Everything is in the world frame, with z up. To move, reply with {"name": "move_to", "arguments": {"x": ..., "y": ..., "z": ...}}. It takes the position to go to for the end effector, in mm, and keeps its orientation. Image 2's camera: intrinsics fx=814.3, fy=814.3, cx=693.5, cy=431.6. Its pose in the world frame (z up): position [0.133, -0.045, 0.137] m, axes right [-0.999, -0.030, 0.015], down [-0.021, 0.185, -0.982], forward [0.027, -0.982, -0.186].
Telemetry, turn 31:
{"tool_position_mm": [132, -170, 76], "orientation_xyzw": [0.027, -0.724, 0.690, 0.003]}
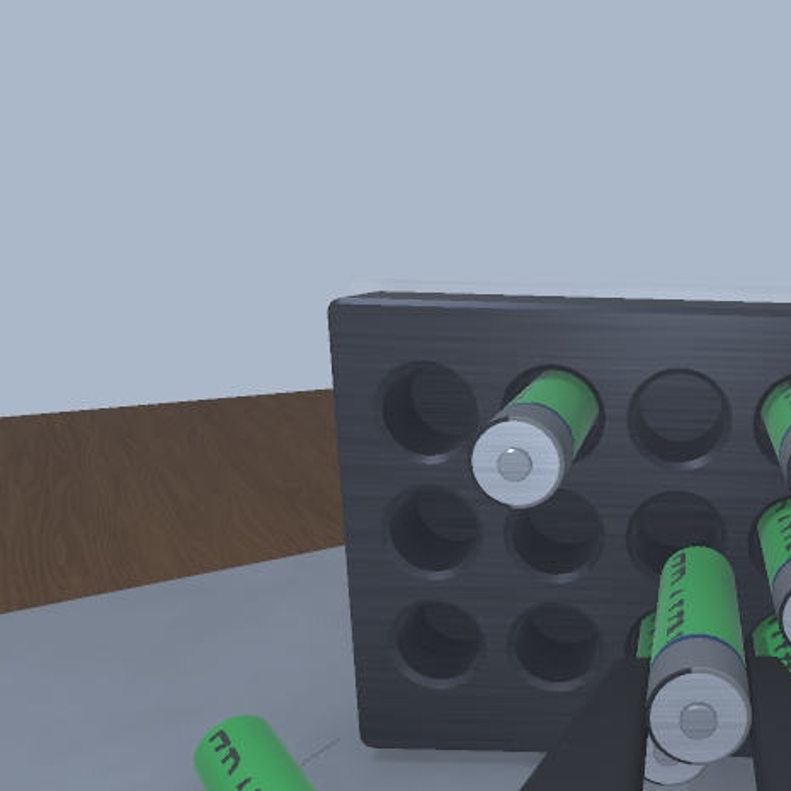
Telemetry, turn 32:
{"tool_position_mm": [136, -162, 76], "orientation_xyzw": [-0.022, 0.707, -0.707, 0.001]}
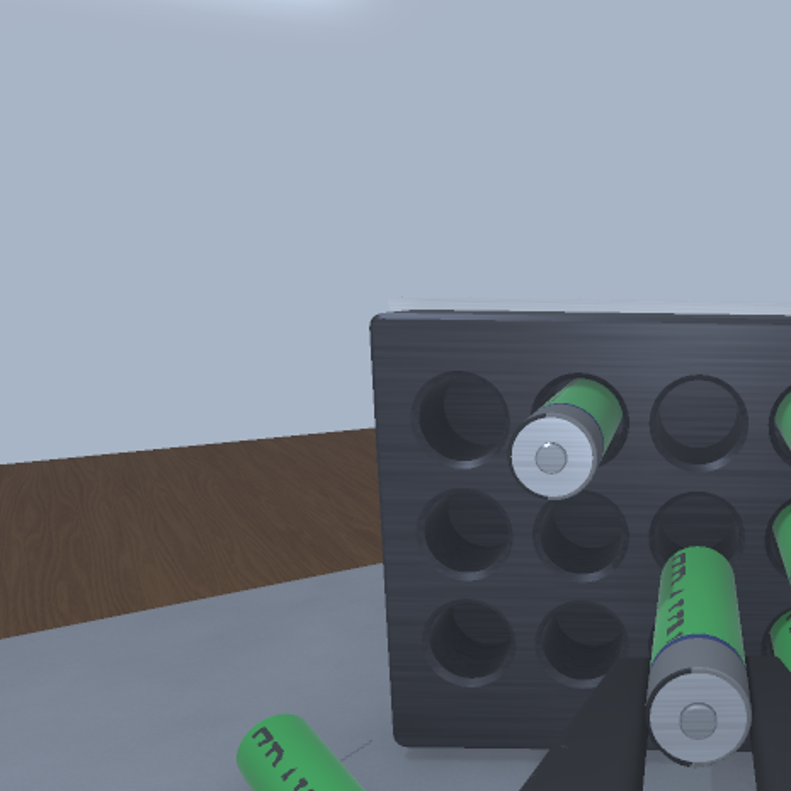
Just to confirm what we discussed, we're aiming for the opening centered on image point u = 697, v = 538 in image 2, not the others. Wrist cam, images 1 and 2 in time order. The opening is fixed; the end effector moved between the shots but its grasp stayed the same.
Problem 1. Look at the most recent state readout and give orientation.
[-0.022, 0.707, -0.707, 0.001]

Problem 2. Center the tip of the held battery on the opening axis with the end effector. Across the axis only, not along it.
{"name": "move_to", "arguments": {"x": 136, "y": -162, "z": 82}}
